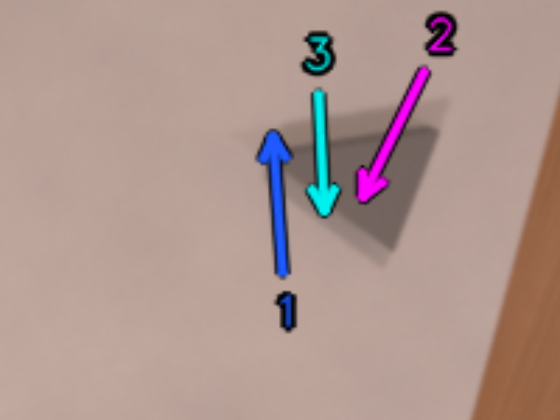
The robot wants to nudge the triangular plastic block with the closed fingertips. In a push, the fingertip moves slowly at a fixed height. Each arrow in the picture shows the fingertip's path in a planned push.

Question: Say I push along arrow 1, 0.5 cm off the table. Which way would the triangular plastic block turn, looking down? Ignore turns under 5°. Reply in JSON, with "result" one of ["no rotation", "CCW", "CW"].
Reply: {"result": "CW"}
